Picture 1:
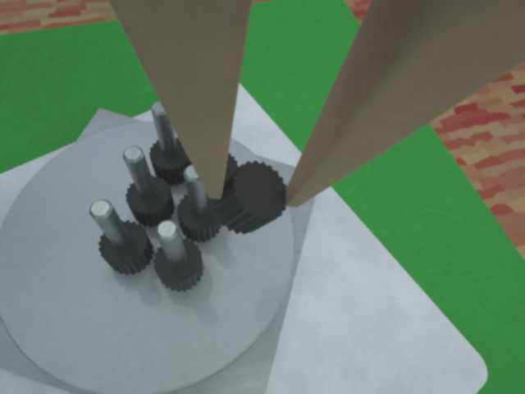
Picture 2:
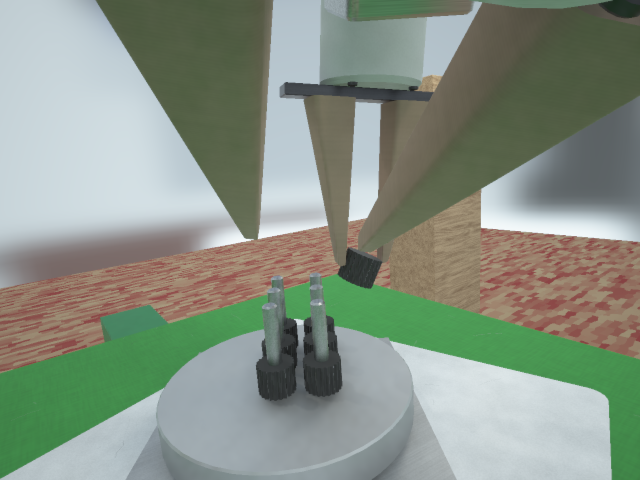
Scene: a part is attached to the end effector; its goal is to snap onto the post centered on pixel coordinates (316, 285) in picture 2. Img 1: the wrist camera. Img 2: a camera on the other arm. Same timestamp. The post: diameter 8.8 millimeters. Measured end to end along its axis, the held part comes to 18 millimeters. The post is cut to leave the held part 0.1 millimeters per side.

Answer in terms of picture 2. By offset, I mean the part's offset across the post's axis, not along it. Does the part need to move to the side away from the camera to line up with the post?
Yes

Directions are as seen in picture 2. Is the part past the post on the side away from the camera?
No

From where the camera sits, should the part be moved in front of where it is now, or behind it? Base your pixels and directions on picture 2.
behind

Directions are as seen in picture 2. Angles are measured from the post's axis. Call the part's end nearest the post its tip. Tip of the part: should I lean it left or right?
Right.

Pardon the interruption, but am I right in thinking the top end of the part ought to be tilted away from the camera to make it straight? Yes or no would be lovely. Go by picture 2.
No

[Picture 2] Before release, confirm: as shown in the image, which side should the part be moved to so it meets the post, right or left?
Left
